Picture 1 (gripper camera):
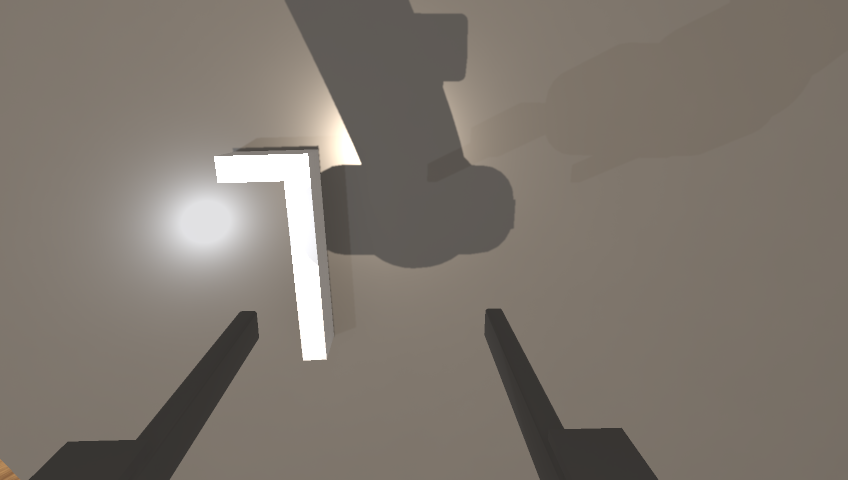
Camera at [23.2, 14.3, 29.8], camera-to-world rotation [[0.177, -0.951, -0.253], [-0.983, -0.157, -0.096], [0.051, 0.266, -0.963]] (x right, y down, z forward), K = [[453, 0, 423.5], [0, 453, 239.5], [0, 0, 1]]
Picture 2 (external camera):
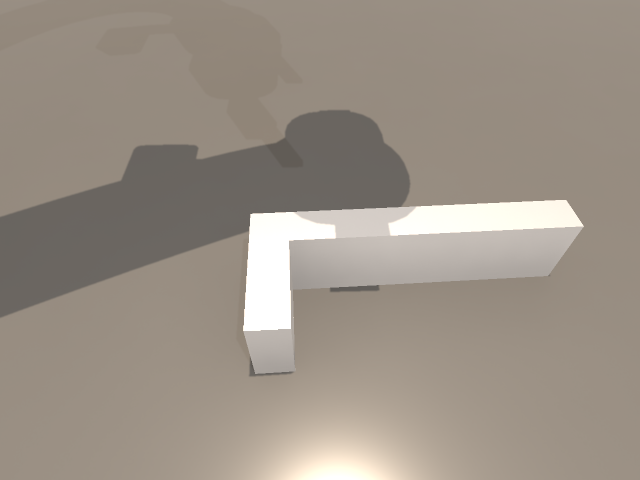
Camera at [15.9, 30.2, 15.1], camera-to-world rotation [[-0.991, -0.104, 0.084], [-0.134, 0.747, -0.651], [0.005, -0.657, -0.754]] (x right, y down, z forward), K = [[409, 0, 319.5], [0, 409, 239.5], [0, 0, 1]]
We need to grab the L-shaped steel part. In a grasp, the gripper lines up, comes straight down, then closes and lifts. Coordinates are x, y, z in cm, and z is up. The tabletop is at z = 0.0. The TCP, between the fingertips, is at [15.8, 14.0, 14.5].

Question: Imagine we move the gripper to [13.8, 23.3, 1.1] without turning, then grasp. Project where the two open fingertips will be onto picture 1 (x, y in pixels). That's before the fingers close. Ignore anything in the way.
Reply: [170, 238] and [301, 238]

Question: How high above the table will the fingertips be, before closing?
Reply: 1.1 cm

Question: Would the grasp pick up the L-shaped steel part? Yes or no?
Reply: No

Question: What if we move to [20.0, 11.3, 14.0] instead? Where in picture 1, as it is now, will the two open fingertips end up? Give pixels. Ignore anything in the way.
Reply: [350, 222] and [576, 222]

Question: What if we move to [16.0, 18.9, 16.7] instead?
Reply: [76, 329] and [347, 325]

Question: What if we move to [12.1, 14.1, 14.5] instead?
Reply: [250, 410] and [463, 406]

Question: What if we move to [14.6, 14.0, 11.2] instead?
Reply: [279, 315] and [465, 312]

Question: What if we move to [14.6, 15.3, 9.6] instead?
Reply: [261, 297] and [435, 296]

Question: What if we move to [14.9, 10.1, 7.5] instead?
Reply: [373, 289] and [527, 288]

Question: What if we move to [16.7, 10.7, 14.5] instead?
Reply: [353, 314] and [575, 311]

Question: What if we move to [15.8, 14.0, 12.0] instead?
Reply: [277, 296] and [473, 295]
